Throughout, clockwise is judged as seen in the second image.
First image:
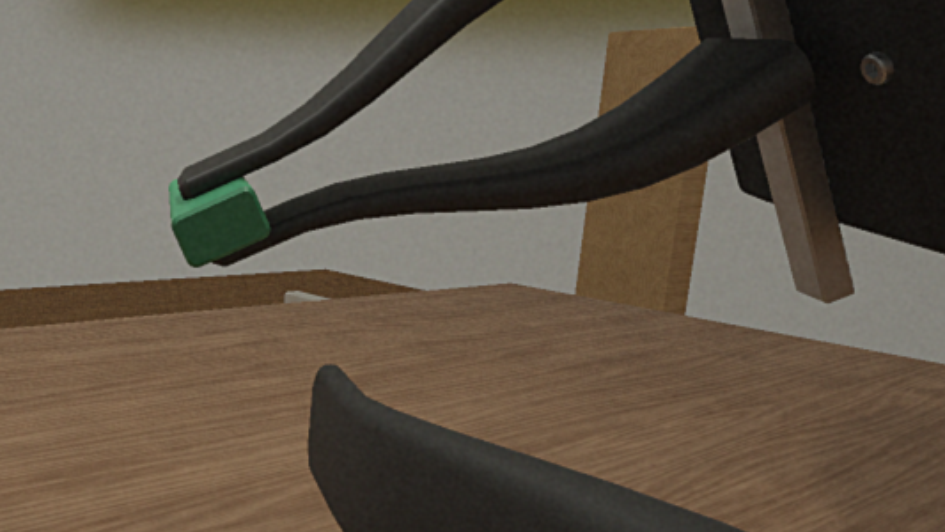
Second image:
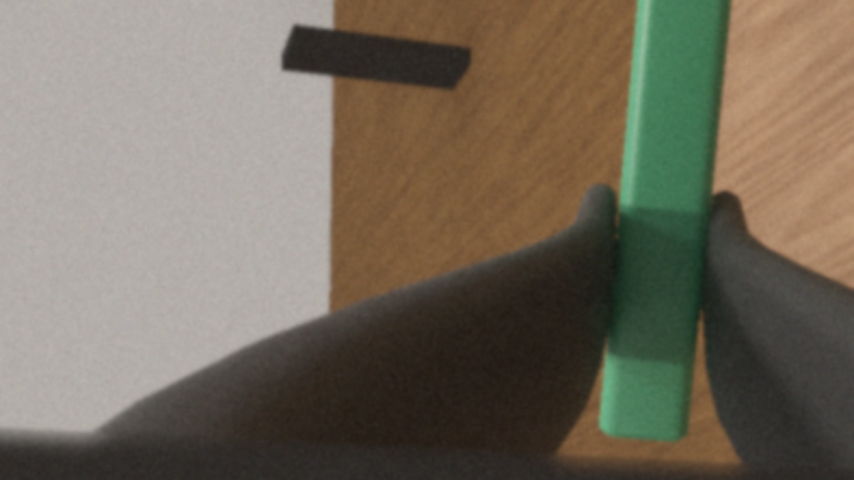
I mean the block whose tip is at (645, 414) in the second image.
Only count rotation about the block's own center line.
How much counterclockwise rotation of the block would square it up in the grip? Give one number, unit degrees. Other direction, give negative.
0
